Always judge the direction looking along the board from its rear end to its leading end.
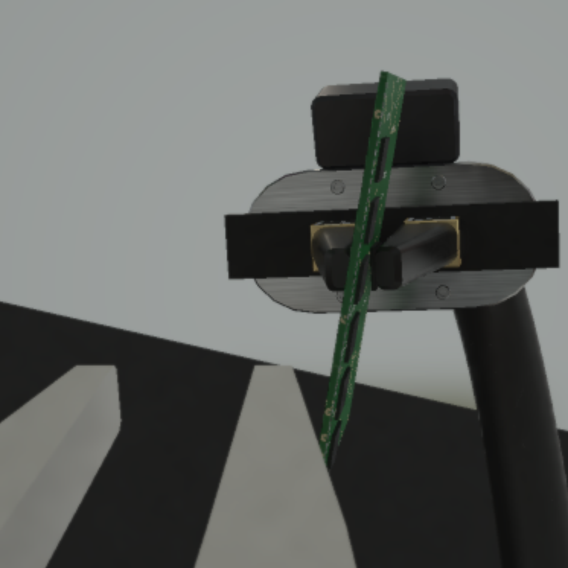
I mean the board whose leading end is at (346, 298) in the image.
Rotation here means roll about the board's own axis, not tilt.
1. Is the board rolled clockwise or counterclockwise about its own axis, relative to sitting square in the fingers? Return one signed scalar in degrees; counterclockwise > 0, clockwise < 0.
+13
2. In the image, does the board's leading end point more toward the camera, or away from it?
toward
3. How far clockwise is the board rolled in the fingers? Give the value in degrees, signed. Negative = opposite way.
-13
